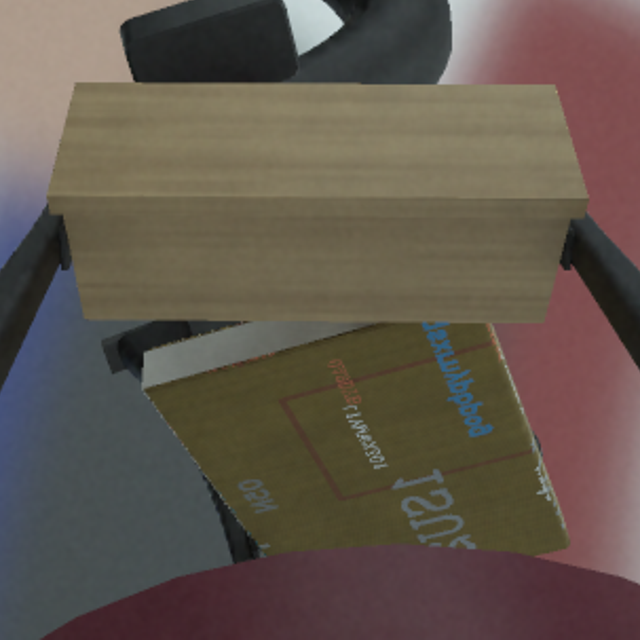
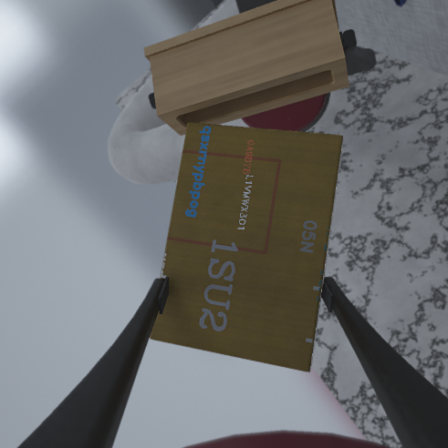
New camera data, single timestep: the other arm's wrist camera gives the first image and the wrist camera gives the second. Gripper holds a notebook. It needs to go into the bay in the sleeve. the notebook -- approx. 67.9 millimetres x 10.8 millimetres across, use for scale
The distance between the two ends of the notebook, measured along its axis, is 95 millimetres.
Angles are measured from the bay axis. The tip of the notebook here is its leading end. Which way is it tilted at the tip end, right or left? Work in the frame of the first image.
left

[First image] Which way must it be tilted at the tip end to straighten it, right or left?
right

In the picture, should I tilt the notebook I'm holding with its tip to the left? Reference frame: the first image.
No

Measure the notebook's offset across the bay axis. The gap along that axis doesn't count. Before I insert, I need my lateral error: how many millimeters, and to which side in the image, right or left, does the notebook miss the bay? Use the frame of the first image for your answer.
1.5 mm, left

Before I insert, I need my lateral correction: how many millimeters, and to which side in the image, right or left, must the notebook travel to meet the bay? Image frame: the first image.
1.5 mm, right

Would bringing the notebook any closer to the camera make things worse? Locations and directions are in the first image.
Yes
